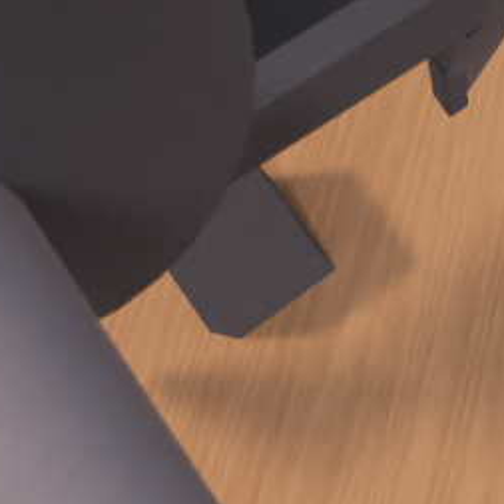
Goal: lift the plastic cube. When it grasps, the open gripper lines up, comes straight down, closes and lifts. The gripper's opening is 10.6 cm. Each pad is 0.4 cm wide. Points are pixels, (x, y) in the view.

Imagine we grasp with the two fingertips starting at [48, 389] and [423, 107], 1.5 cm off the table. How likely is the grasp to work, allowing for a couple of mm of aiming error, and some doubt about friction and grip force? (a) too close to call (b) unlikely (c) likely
c
